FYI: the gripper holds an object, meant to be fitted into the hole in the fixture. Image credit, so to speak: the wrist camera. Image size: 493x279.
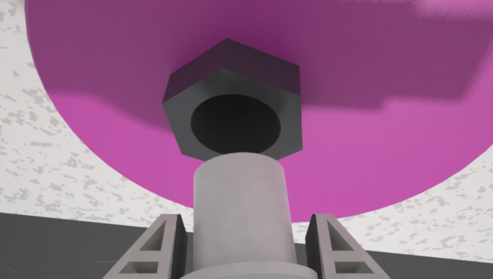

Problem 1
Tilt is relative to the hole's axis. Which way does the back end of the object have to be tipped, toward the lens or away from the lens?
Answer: Toward the lens
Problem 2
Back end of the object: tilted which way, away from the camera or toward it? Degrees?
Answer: Away from the camera, 6°
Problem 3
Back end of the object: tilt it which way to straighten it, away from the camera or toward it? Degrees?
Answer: Toward the camera, 6°
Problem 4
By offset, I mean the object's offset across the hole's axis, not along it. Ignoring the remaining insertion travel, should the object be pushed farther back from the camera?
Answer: No.
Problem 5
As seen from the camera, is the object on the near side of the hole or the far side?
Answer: far
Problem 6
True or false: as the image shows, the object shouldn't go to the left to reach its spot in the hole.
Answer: False
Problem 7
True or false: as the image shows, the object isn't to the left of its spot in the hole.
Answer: True
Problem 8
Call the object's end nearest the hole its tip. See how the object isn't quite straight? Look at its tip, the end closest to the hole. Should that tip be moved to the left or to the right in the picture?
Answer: Right
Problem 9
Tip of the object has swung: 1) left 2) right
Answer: 1
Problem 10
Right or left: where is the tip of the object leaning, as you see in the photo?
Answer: left
